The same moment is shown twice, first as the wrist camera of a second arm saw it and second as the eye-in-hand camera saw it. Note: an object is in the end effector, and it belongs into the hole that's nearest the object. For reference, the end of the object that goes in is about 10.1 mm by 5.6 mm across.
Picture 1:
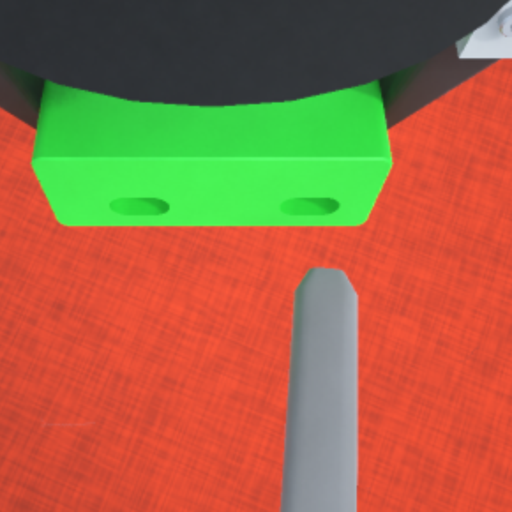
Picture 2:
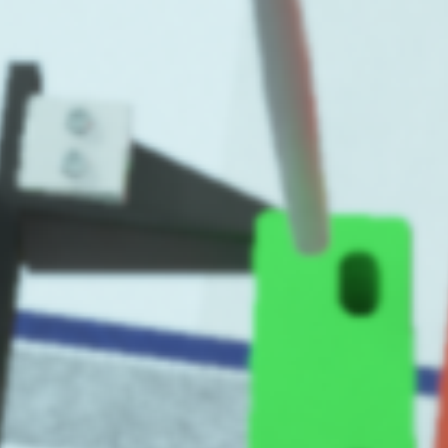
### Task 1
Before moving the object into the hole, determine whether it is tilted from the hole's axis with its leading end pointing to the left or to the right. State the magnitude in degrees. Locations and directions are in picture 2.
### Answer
Right, 4°
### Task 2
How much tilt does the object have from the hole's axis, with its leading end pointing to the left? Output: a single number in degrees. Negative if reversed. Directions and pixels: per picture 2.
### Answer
-4
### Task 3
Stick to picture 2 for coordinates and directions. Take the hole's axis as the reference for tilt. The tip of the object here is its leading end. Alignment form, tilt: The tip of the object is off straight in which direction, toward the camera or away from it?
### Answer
The tip is off straight by 8° away from the camera.
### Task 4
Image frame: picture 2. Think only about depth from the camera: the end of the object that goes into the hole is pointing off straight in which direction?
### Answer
Away from the camera
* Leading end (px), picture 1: (326, 273)
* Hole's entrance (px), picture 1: (309, 206)
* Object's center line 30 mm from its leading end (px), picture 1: (319, 465)
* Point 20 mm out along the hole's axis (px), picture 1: (318, 308)
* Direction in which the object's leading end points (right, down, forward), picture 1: [0.13, -0.83, 0.54]
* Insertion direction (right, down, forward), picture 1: [0.00, -0.88, 0.48]
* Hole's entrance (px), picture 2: (359, 283)
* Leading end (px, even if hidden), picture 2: (311, 232)
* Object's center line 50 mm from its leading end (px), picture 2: (290, 96)
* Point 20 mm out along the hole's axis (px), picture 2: (368, 227)
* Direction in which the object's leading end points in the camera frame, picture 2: [0.08, 0.41, 0.91]
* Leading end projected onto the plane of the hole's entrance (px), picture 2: (307, 279)
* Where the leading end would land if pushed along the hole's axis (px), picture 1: (317, 184)
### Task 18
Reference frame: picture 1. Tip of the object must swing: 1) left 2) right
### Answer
1
